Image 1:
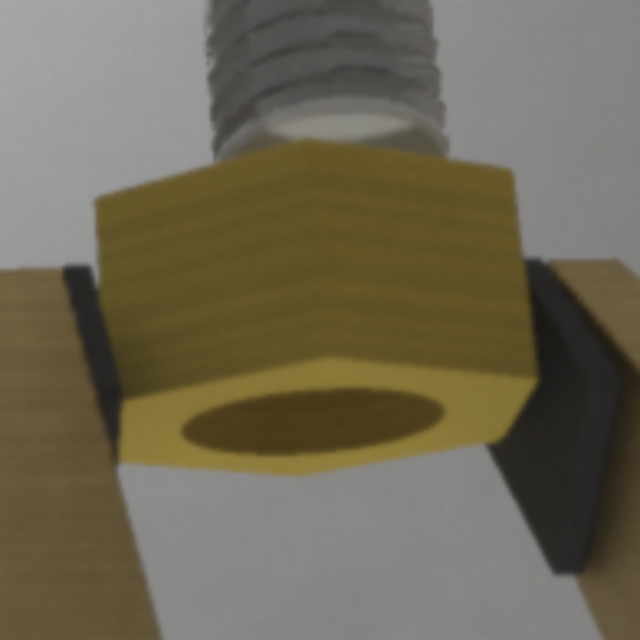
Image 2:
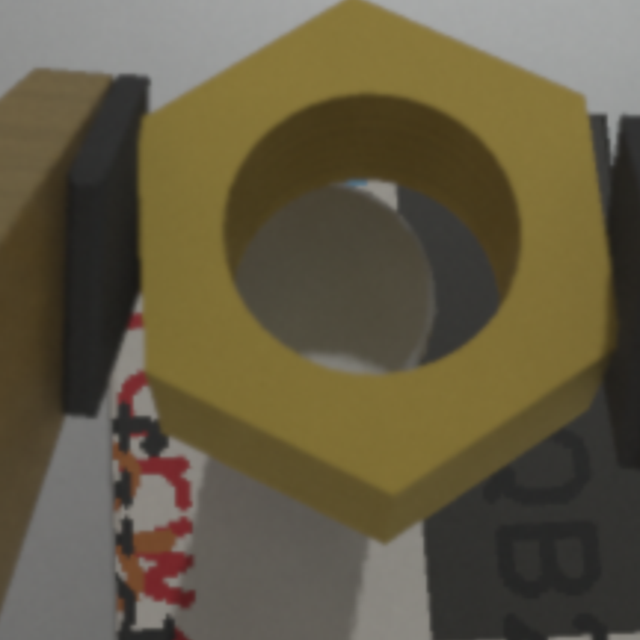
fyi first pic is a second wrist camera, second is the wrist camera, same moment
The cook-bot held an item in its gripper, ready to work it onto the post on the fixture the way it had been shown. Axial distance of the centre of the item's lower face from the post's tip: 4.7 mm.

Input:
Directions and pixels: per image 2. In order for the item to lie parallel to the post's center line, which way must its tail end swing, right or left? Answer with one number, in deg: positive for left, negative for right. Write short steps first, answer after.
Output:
Leading end at (365, 305)
10 mm back along its center line: (369, 250)
If it were straight, that would be at (373, 273)
The difference has a component of 3.0 px left
At about 17.53 px/mm, that's 3.0 / 17.53 = 0.2 mm
Its tail end leans asin(0.2 / 10) = 1° that way, so its leading end points right
Answer: -1
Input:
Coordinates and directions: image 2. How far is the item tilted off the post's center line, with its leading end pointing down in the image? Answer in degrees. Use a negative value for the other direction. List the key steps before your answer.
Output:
Leading end at (365, 305)
10 mm back along its center line: (369, 250)
If it were straight, that would be at (373, 273)
The difference has a component of 23.2 px up in the image
At about 17.21 px/mm, that's 23.2 / 17.21 = 1.3 mm
Its tail end leans asin(1.3 / 10) = 7° that way, so its leading end points down in the image
Answer: 7
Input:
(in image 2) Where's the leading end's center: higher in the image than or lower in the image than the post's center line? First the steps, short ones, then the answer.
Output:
Leading end at (365, 305), post at (316, 292)
Gap along the axis ≈ 4.7 mm
Pushed straight on, it lands at (362, 318)
Its miss has a component of 25.2 px down in the image
Scale that way ≈ 15.35 px/mm
Offset = 25.2 / 15.35 = 1.6 mm
Answer: Lower
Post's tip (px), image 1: (331, 170)
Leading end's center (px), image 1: (295, 222)
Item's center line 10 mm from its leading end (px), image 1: (307, 369)
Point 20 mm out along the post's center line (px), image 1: (357, 448)
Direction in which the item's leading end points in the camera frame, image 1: [-0.03, -0.96, 0.27]
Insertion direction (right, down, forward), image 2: [0.01, 0.32, 0.95]
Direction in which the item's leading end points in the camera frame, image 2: [0.03, 0.44, 0.90]
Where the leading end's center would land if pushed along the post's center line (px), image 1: (289, 159)
